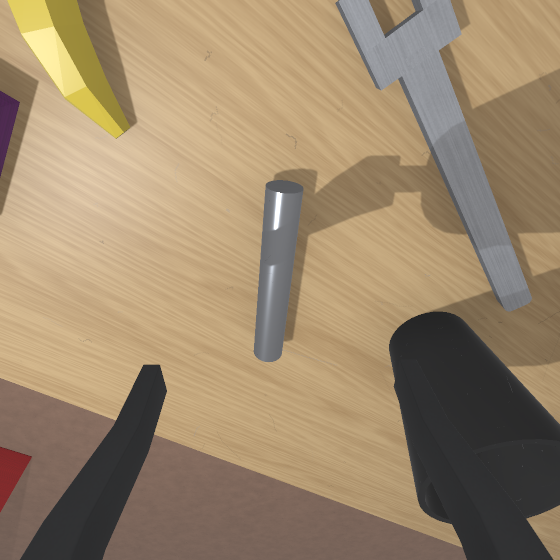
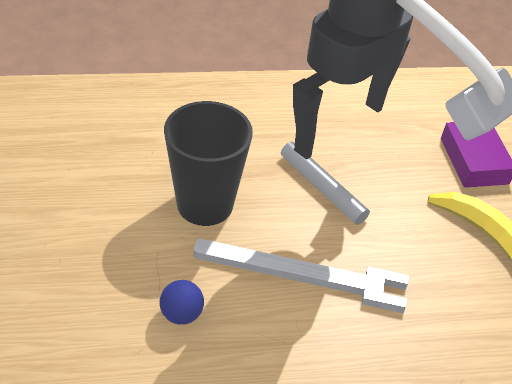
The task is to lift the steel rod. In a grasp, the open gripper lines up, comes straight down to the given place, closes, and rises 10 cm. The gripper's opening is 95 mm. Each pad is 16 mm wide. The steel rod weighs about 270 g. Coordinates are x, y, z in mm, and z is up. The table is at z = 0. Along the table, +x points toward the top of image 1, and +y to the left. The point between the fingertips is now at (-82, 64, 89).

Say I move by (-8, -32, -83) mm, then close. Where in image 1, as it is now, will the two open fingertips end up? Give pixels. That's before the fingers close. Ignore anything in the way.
(253, 281) and (408, 278)

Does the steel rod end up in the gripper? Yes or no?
Yes

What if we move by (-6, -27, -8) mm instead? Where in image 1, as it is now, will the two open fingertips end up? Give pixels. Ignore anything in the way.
(232, 372) and (449, 368)

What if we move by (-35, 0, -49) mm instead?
(196, 353) and (361, 350)

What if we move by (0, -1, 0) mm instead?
(166, 378) and (399, 373)

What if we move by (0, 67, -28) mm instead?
(36, 333) and (238, 329)

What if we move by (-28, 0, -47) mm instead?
(194, 346) and (365, 343)

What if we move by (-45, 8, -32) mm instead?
(178, 388) and (352, 385)

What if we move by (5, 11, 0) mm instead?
(133, 369) and (371, 364)
